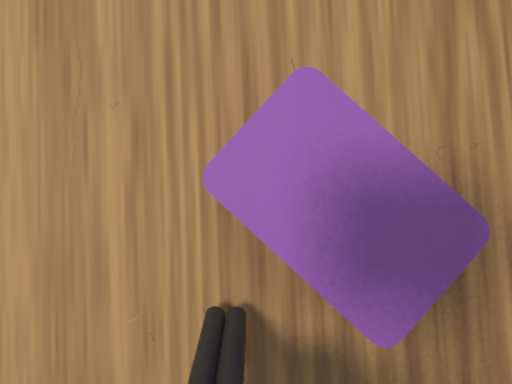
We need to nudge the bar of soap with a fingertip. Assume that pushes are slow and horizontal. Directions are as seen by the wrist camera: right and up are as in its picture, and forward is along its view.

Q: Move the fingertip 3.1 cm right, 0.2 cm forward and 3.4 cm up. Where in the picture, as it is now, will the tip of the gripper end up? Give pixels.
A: [313, 225]

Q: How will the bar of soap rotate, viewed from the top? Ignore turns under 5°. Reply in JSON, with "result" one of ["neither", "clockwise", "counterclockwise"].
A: {"result": "neither"}
